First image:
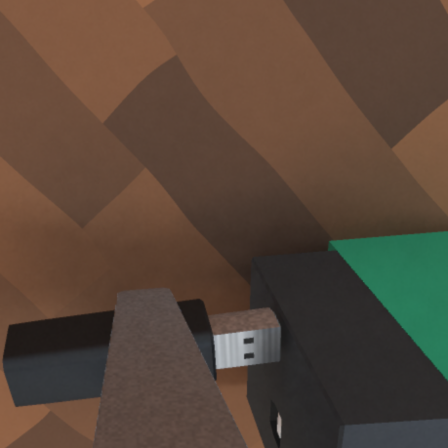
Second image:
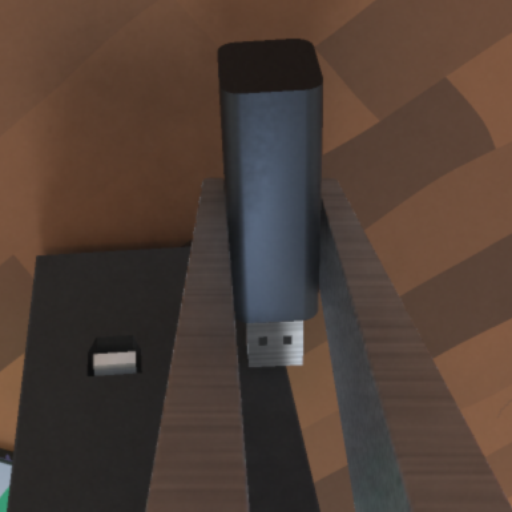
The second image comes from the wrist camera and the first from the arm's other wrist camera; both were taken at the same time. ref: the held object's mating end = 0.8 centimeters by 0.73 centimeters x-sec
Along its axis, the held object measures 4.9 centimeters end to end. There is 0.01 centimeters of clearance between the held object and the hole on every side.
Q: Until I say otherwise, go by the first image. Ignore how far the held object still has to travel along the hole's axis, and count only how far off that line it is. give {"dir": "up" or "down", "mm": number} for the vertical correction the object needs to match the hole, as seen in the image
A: {"dir": "down", "mm": 17.2}
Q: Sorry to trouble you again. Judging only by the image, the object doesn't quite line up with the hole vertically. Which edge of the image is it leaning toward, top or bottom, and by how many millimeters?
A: Top, 17.2 mm
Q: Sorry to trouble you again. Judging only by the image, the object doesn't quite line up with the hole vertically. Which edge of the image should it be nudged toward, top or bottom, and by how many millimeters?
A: Bottom, 17.2 mm
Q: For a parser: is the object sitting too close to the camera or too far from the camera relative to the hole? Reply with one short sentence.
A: It is too close to the camera.
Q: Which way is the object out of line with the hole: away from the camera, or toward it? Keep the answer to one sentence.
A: It is out of line toward the camera.
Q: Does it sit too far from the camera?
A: No.
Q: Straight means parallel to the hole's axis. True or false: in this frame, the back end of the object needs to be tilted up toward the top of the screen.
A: True
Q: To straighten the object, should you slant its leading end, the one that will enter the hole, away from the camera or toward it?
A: away
